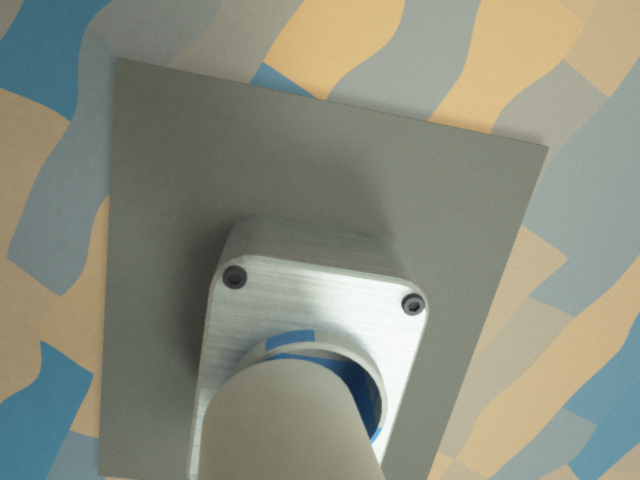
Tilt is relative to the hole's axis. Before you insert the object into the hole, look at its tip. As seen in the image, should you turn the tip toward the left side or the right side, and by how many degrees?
The right side, 7.0 degrees
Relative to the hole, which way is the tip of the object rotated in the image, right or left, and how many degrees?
Left, 7.0 degrees
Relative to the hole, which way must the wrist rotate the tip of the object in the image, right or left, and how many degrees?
Right, 7.0 degrees
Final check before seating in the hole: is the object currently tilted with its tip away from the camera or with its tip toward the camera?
It is tilted with its tip 2.5° away from the camera.
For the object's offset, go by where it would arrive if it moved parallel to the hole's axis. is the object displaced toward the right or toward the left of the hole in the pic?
toward the left
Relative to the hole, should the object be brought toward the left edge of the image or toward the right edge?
It should be brought toward the right edge.
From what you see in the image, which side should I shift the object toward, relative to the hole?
The right
